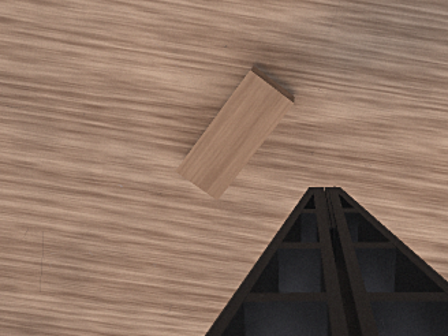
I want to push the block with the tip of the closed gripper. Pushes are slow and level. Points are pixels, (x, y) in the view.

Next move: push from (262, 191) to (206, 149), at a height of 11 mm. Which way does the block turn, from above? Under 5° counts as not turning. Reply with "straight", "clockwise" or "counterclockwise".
clockwise

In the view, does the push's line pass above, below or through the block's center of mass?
Below it

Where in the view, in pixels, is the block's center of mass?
(235, 133)
